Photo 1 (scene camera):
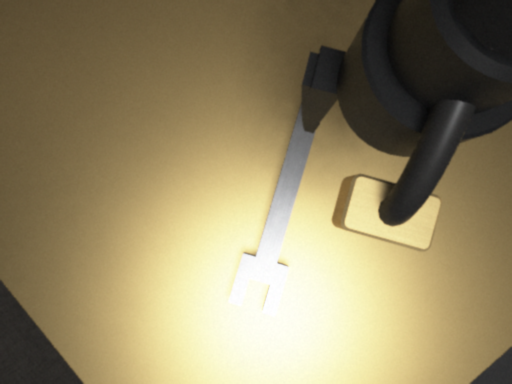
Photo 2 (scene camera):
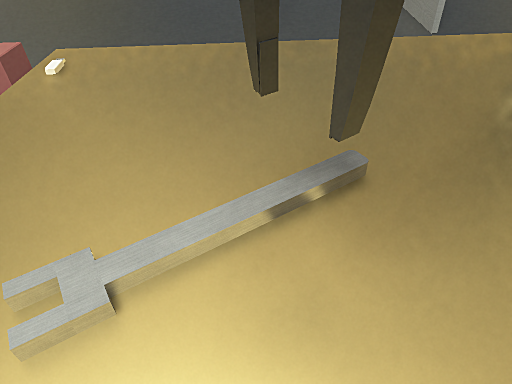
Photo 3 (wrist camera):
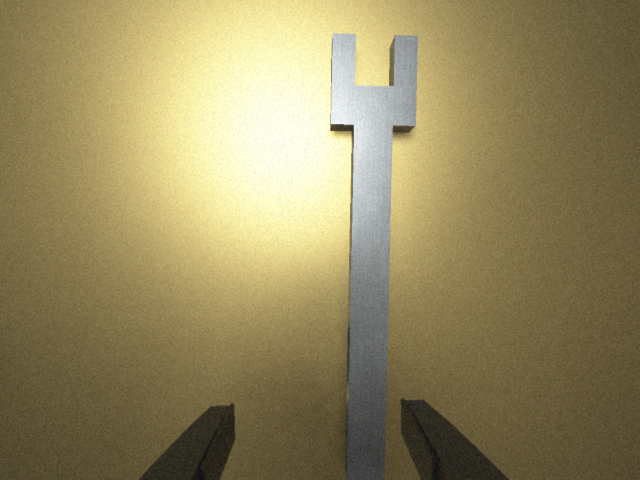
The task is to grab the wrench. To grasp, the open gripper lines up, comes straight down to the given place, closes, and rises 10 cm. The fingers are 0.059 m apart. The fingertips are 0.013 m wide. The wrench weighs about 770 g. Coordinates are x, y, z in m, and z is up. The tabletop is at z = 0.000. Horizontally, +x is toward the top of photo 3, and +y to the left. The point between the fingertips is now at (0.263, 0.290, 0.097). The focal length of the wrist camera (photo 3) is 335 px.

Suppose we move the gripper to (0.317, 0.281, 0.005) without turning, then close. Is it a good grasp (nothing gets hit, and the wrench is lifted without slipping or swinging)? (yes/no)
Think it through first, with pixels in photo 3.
Open fingertips: (283, 252) and (377, 250)
Their height above the table: 0.005 m
Way in: a finger hits the wrench at (380, 261).
Answer: no
